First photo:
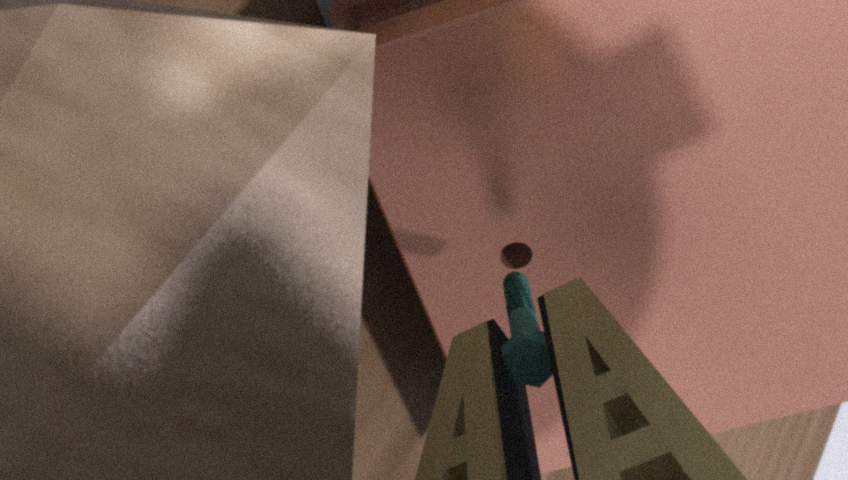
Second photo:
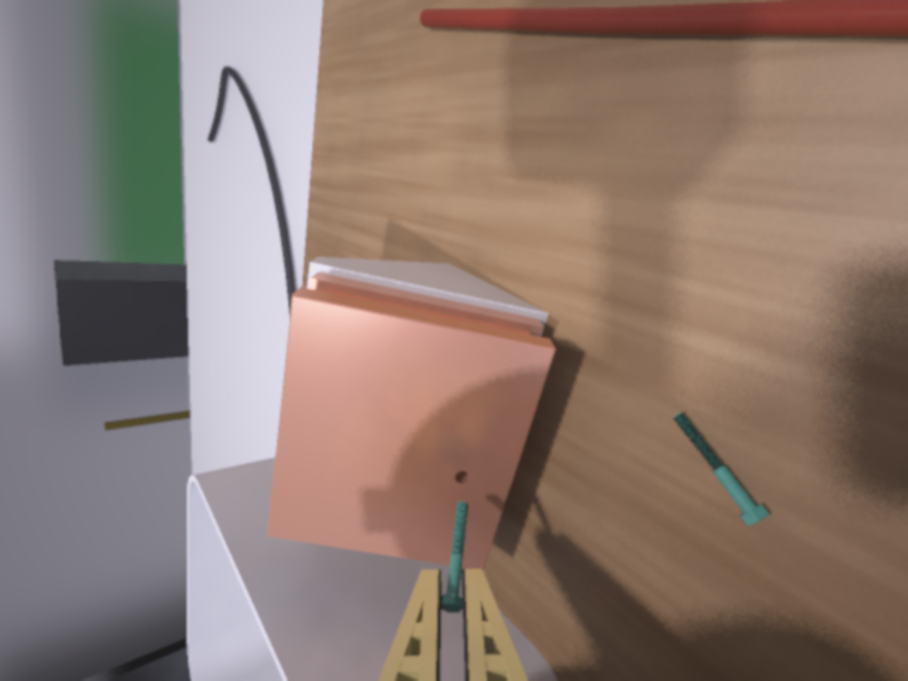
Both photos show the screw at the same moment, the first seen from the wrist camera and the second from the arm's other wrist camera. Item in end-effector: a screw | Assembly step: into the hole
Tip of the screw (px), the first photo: [515, 283]
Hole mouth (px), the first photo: [516, 255]
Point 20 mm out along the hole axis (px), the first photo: [536, 363]
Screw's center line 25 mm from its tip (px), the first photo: [531, 361]
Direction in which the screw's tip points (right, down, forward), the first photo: [0.05, -0.24, 0.97]
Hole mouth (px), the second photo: [462, 477]
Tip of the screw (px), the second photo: [463, 504]
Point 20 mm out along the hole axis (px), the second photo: [464, 531]
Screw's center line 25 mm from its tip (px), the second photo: [451, 608]
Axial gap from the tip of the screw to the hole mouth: 8 mm
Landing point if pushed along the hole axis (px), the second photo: [462, 483]
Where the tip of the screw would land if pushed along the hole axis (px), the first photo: [508, 243]
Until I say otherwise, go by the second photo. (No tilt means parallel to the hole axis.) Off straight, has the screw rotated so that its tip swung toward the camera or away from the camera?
Toward the camera
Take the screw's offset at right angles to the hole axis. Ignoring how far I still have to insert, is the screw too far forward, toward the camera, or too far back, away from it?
It's too far back.
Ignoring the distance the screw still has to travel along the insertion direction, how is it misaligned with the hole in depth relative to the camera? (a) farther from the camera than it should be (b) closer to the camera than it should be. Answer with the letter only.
a
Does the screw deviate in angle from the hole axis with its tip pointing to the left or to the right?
Right
